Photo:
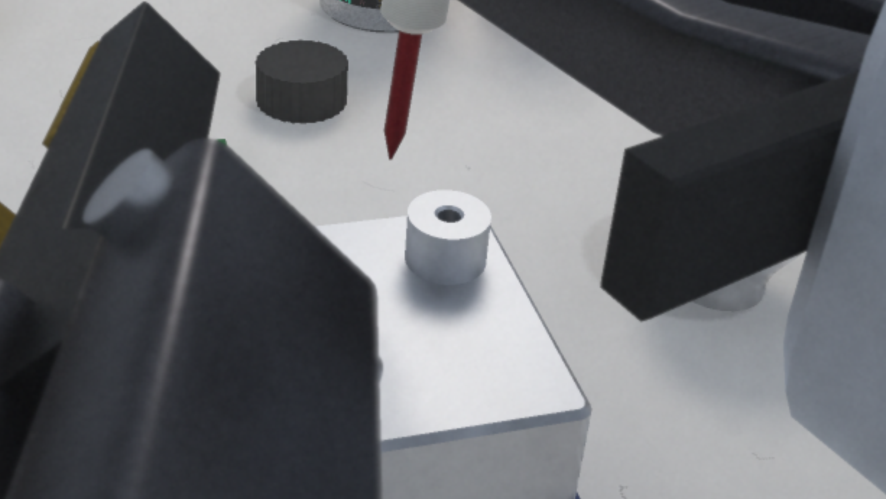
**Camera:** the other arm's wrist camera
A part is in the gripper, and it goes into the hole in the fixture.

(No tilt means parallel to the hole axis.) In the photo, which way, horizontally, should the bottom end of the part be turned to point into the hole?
Right

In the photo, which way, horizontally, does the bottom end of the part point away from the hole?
Left

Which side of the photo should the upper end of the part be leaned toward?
The left.

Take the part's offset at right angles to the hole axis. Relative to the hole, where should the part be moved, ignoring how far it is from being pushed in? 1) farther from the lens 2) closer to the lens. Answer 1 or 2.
1

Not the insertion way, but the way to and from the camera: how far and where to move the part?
3.1 mm farther from the camera

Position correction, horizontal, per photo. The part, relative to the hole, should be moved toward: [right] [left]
Right

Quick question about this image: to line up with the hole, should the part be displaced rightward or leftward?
It should be displaced rightward.

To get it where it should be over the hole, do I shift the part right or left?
right
